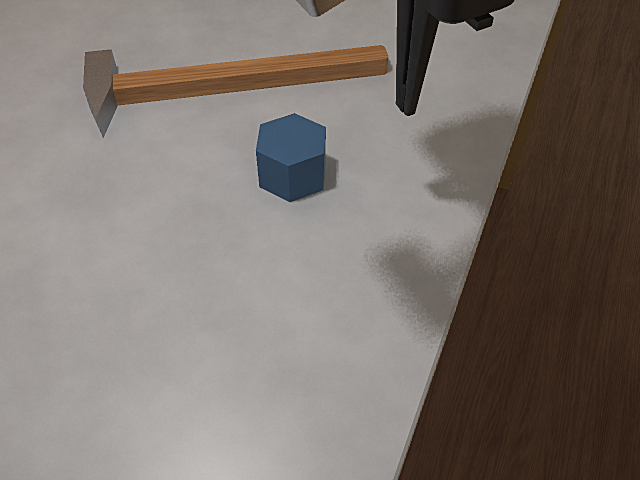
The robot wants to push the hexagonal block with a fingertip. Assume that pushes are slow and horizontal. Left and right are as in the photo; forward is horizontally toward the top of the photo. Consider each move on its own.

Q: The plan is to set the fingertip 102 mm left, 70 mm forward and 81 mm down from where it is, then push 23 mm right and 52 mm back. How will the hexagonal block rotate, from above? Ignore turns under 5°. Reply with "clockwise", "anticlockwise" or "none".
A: none

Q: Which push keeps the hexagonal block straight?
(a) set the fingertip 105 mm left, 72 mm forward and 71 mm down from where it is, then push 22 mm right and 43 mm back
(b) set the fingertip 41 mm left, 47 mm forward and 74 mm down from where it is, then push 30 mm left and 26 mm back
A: (a)

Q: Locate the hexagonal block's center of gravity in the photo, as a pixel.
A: (292, 157)
